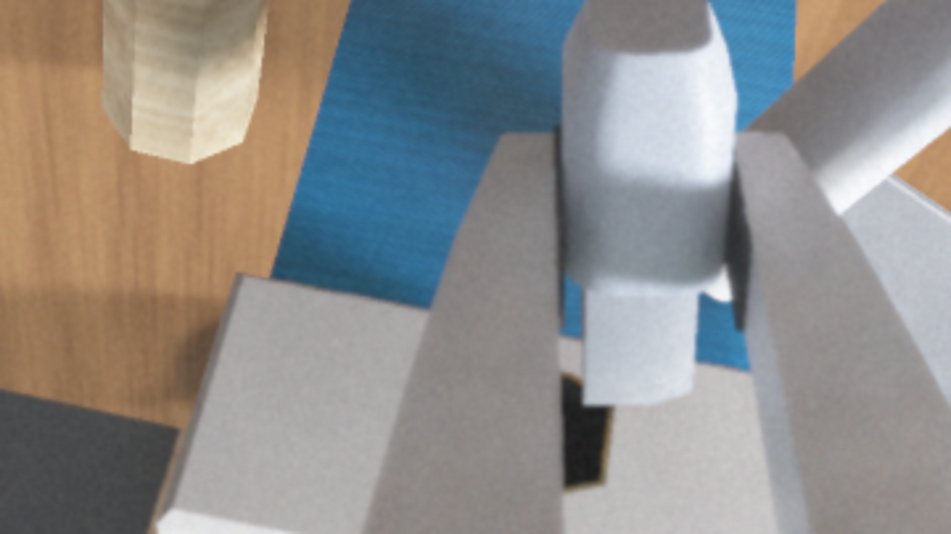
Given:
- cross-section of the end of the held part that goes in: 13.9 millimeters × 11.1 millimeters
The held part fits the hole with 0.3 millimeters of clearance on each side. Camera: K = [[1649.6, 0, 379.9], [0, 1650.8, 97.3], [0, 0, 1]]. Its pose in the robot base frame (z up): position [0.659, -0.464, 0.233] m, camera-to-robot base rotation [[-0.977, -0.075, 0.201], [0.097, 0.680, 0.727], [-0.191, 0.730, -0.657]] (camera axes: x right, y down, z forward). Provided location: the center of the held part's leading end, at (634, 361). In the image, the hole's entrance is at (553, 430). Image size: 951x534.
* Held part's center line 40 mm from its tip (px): (648, 36)
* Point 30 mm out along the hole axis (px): (594, 275)
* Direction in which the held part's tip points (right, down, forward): [0.05, 0.85, 0.53]
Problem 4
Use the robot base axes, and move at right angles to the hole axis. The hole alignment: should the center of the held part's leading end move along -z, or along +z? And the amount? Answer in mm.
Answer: +z, 2.0 mm
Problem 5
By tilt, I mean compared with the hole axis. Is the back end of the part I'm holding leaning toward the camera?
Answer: No.
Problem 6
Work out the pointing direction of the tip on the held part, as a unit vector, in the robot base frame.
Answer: [-0.01, 0.97, 0.26]
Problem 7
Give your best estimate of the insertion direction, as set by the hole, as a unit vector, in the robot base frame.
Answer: [0.15, 0.99, 0.00]
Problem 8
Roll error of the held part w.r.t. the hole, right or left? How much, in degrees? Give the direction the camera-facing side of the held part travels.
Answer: Right, 7°
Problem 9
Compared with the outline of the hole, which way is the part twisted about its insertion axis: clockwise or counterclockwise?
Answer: It's twisted counterclockwise.
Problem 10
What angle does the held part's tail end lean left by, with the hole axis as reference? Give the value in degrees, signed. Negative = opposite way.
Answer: 11
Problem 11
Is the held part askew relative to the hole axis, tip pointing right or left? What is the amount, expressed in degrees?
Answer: Right, 11°
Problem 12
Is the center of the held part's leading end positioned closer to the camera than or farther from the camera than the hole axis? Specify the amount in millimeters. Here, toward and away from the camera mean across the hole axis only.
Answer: Farther, 2.8 mm
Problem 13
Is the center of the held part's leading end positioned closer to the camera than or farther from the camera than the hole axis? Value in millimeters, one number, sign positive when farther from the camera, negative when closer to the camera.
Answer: 2.8
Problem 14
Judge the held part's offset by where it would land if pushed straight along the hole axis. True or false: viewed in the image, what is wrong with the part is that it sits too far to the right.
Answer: True
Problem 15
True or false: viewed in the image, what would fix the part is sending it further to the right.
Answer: False
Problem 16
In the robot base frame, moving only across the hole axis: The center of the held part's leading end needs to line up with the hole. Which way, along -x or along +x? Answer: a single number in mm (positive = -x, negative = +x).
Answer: -6.6
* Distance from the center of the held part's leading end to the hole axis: 6.9 mm
